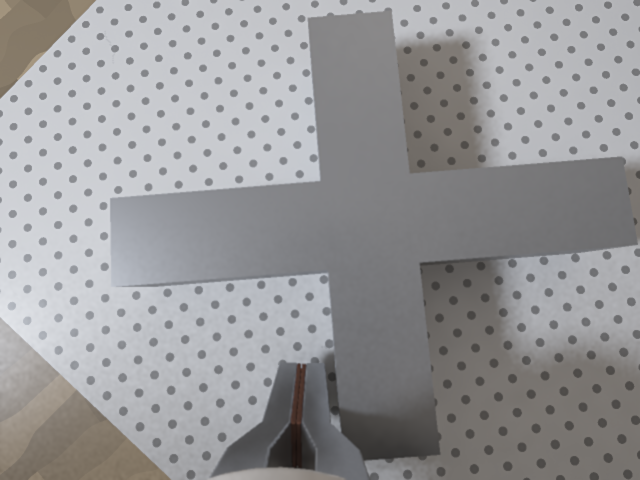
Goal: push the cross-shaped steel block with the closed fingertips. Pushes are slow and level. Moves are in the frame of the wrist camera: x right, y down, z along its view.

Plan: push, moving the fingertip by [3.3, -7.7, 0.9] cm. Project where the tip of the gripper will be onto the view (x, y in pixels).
[395, 161]

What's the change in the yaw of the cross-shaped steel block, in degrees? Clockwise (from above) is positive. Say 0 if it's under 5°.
0

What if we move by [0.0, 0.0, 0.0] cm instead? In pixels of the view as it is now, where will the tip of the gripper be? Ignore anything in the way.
[302, 385]
